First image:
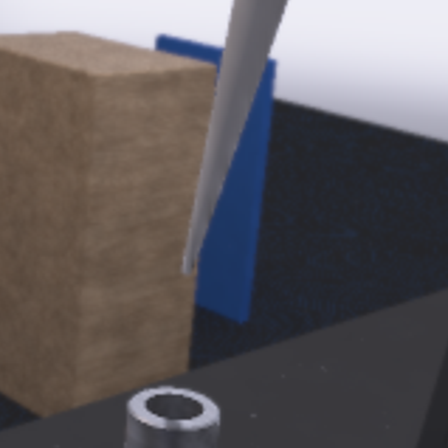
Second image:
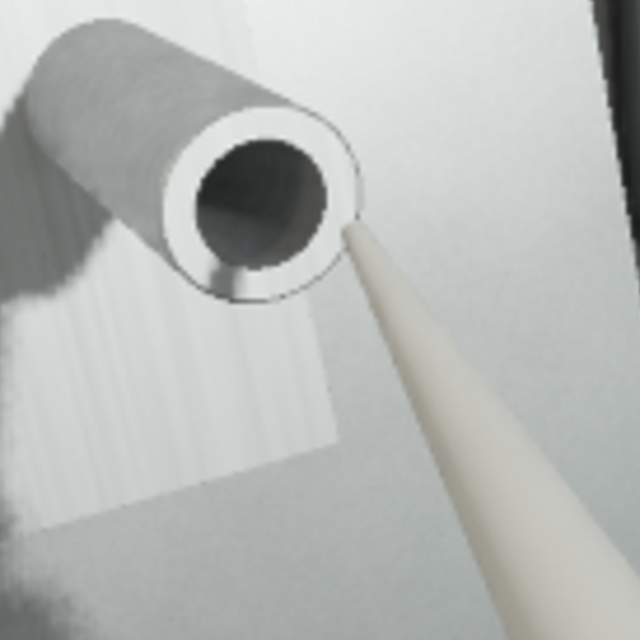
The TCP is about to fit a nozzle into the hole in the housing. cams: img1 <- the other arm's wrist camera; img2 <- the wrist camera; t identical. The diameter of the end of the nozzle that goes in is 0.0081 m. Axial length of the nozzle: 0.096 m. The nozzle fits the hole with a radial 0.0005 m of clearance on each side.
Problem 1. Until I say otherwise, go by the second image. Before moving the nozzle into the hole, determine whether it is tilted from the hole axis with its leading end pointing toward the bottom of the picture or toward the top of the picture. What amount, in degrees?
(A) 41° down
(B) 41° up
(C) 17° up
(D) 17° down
C
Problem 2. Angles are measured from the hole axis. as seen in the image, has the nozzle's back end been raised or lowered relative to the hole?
it's been lowered.
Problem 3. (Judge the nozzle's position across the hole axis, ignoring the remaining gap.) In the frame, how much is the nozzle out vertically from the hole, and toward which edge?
1.7 mm, toward the top edge
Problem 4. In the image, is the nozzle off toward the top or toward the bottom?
Top
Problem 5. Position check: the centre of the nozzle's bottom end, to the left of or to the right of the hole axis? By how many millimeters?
0.5 mm right
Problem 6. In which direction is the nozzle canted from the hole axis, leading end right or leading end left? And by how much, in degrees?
2° left
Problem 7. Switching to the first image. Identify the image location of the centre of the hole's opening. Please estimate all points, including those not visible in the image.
(174, 406)
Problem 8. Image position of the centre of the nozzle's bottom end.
(186, 271)
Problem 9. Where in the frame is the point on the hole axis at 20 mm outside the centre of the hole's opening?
(186, 283)
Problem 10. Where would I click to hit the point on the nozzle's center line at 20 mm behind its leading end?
(217, 157)
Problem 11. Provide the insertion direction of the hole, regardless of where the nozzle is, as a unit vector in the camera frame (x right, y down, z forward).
[-0.08, 0.96, 0.27]
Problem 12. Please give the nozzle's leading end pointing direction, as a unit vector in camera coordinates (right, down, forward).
[-0.19, 0.84, 0.52]
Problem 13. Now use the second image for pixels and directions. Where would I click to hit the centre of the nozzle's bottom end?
(353, 231)
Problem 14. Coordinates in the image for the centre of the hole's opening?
(260, 204)
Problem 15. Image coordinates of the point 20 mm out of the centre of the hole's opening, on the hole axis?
(336, 256)
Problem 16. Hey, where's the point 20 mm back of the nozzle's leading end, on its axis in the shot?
(450, 397)
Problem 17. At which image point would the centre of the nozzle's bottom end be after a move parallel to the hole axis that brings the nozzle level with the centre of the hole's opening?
(270, 179)
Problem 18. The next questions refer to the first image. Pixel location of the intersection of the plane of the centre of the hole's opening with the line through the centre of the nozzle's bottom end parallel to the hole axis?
(174, 401)
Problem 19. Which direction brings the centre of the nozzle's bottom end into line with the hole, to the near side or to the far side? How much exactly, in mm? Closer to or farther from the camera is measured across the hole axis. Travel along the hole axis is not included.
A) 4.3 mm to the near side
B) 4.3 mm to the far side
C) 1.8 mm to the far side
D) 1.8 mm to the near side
D
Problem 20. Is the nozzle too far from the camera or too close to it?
Too far from the camera, by 1.8 mm.
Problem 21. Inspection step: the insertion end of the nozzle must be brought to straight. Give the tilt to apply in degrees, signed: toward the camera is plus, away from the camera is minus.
15°
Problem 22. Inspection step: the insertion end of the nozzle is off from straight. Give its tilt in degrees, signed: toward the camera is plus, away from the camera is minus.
-15°
